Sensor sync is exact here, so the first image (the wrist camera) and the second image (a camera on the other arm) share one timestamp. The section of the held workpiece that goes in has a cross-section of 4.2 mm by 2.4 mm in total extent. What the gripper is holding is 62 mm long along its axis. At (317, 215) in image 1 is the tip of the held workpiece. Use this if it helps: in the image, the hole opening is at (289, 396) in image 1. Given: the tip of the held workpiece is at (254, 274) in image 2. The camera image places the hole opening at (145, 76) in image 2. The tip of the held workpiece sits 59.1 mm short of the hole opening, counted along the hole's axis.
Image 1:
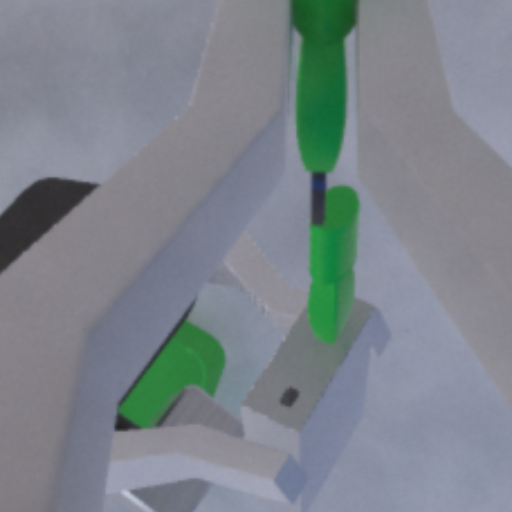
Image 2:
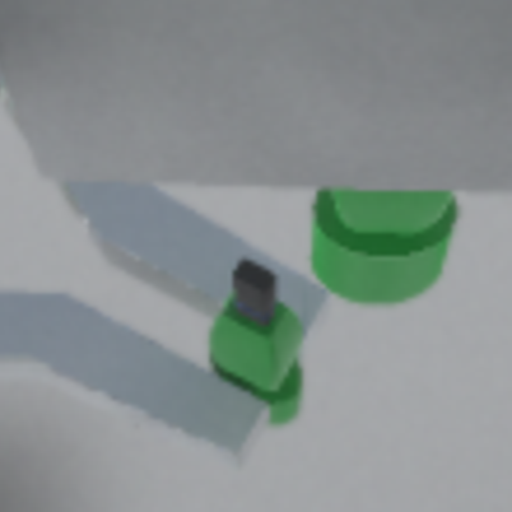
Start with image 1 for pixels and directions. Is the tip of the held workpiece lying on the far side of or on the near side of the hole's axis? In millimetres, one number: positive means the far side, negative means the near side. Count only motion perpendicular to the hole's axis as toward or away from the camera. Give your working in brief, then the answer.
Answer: Image 1: leading end at (317, 215), hole at (289, 396)
Image 2: leading end at (254, 274), hole at (145, 76)
Let g be the gap along the axis, d the offset away from image 1's camera, and s the offset to the right in image 1
s ≈ 5.6 mm
In image 1 it looks 30.1 mm out along the axis: 0.44 g + 0.9 d - 0.03 s = 30.1
In image 2 it looks 7.3 mm across the axis (right is positive): 0.74 d + 0.67 s = 7.3
Solving: g = 59.0 mm, d = 4.8 mm
So: 4.8
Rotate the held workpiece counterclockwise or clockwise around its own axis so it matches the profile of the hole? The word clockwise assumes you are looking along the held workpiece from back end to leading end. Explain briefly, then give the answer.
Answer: Across its leading end, its midline runs from (310, 215) to (325, 216)
Matched to the hole, that would run from (311, 213) to (324, 218)
So it's rolled about 27° counterclockwise
So: Clockwise
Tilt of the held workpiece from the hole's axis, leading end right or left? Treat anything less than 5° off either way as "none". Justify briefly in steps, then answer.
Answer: Leading end at (317, 215)
30 mm back along its center line: (321, 89)
If it were straight, that would be at (320, 86)
The difference has a component of 1.6 px right
At about 7.02 px/mm, that's 1.6 / 7.02 = 0.2 mm
Its back end leans asin(0.2 / 30) = 0° that way
So: none
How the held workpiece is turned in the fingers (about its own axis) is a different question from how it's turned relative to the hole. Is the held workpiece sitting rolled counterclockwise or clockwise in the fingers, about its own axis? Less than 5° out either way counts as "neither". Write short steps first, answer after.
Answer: Across its leading end, its midline runs from (310, 215) to (325, 216)
Square in the fingers, that would run from (310, 215) to (325, 216)
So it's rolled about 0°
So: neither
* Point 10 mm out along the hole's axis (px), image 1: (288, 376)
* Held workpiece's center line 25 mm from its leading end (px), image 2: (255, 331)
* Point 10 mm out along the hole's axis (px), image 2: (154, 125)
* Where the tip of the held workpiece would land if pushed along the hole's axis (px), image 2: (241, 47)
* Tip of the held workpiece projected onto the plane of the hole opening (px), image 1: (315, 377)
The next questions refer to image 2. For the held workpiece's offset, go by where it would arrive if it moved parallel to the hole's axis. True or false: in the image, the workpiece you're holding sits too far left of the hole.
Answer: False
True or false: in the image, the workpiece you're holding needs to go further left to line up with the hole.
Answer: True
